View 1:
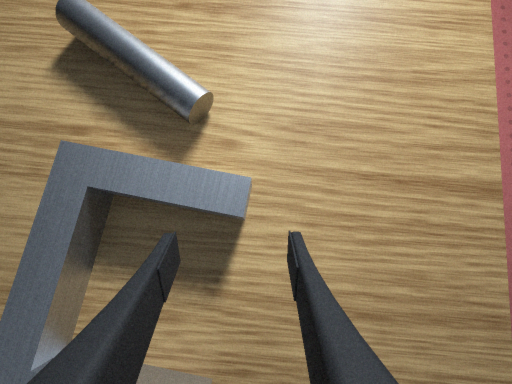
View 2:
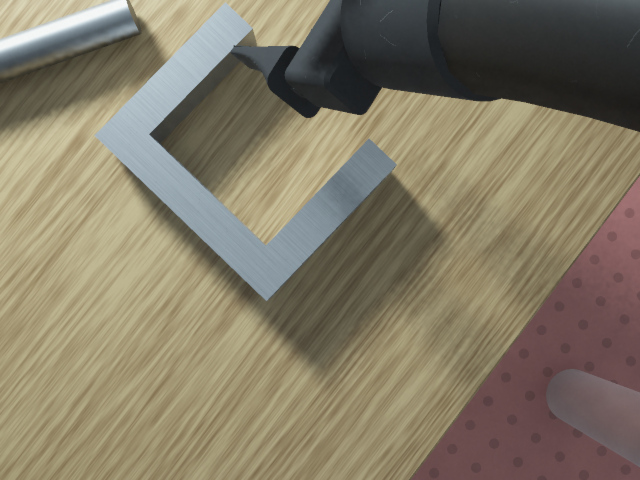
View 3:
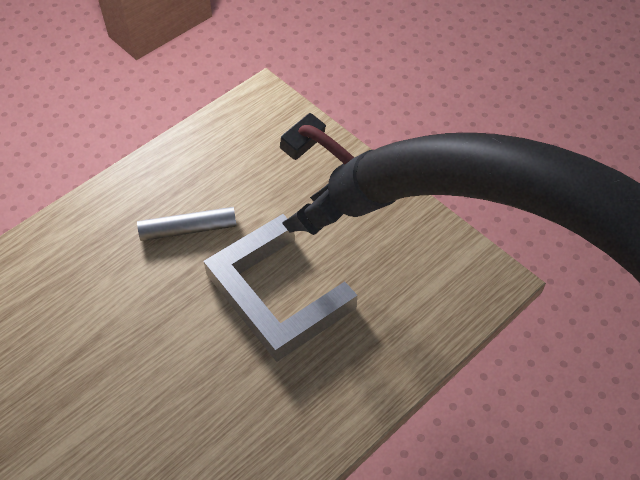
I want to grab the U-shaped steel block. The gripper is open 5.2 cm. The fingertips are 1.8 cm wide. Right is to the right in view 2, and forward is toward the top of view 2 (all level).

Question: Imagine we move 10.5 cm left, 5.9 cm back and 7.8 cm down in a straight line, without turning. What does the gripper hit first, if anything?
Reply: The U-shaped steel block
